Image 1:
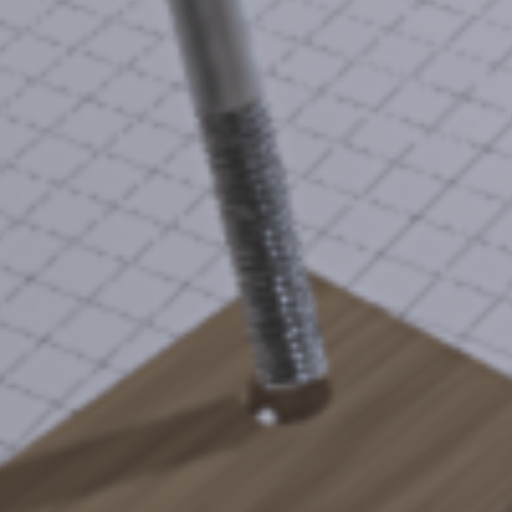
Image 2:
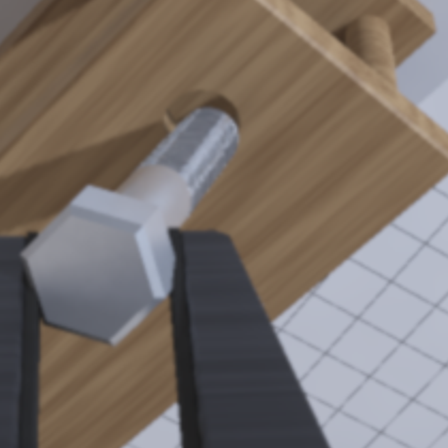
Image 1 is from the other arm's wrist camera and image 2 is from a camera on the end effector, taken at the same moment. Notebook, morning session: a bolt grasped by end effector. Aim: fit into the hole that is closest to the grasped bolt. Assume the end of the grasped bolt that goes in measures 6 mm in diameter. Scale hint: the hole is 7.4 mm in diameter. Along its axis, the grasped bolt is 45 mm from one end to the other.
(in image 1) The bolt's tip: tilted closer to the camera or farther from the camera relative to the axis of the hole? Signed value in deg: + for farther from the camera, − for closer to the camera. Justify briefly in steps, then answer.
If it were straight, the bolt would be seen about 50° from end-on
It's seen about 69° from end-on
Its back end leans 69 - 50 = 19° farther from the camera, so its tip points closer to the camera
Final answer: -19

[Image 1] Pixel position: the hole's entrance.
(286, 394)

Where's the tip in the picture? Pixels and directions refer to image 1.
(294, 375)

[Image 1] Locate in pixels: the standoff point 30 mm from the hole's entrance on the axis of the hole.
(262, 89)

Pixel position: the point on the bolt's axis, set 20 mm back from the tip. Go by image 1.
(239, 142)

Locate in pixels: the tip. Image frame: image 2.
(208, 136)

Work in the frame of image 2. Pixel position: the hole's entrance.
(201, 122)

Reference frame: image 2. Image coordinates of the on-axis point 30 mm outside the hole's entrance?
(192, 313)

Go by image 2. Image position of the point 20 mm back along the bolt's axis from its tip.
(165, 188)

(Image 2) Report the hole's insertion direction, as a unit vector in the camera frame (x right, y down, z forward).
[0.04, -0.58, 0.82]

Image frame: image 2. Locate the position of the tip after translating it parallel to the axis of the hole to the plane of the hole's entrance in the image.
(209, 124)

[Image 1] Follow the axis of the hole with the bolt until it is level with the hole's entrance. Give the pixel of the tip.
(295, 395)

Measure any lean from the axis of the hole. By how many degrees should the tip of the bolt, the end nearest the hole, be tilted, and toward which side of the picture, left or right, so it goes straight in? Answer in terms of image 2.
10° to the left

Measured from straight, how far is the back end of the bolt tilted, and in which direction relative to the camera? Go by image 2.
19°, toward the camera

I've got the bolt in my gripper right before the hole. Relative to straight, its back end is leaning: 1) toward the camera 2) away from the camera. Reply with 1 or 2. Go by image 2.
1

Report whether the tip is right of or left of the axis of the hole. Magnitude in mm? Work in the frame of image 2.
0.8 mm right

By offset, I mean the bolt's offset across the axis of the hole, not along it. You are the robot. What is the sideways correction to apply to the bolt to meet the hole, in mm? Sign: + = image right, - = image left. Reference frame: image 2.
-0.8 mm
